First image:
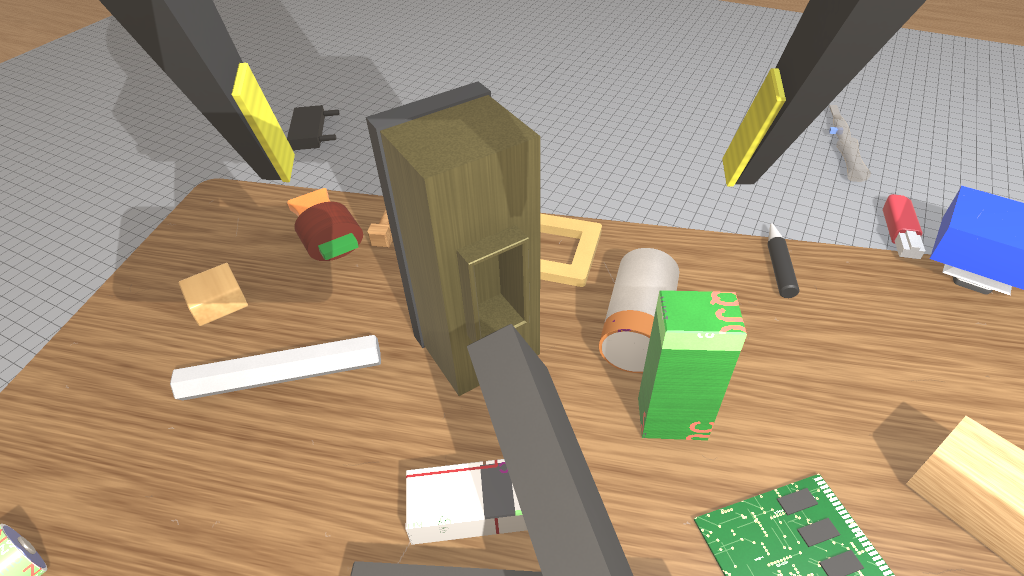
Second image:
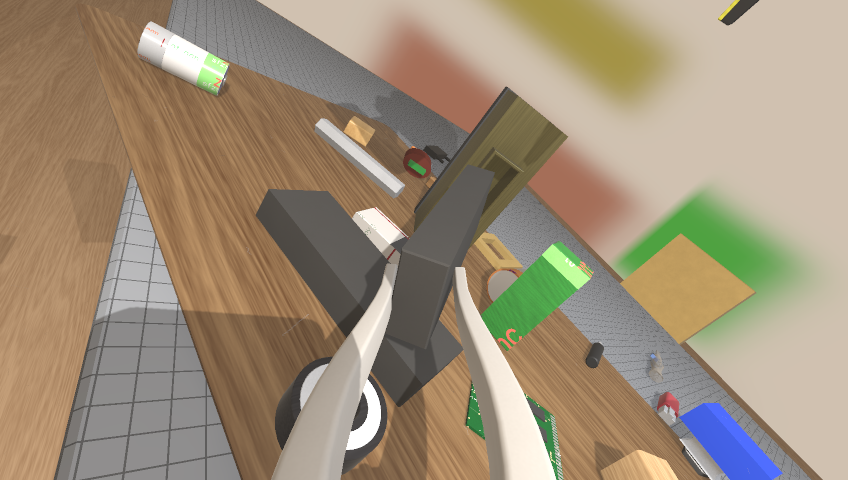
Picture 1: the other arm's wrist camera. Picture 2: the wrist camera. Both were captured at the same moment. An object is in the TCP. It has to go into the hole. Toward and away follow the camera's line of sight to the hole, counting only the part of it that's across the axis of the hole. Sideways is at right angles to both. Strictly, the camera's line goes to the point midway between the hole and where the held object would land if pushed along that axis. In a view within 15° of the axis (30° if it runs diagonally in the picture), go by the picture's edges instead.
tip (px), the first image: (509, 356)
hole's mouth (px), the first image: (502, 296)
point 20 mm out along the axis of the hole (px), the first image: (527, 325)
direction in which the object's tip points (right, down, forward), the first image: [-0.31, -0.75, 0.58]
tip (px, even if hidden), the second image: (472, 197)
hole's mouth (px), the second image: (486, 188)
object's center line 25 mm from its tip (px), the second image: (465, 209)
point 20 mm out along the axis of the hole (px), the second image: (490, 198)
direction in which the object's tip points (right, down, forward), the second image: [0.30, -0.43, 0.85]
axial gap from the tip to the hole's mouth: 25.6 mm
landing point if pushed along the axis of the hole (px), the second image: (469, 184)
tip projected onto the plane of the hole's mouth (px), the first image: (477, 316)

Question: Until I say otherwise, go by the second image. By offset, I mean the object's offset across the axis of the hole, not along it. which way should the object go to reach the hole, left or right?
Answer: right

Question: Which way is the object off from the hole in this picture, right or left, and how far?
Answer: Left, 11.4 mm

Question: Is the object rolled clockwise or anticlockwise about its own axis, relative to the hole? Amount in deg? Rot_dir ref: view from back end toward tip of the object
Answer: 23 degrees anticlockwise

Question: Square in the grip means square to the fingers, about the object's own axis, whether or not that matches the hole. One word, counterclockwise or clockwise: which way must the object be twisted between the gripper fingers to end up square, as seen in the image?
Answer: counterclockwise

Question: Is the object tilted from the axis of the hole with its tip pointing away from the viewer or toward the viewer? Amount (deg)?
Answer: 7 degrees away

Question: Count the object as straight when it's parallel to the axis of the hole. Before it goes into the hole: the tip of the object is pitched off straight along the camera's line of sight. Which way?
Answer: Away from the lens

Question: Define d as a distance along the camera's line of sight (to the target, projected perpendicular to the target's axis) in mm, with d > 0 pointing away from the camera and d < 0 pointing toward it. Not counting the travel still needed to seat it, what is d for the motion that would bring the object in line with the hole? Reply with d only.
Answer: 7.4

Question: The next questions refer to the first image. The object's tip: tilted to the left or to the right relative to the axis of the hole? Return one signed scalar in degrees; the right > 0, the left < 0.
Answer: 16
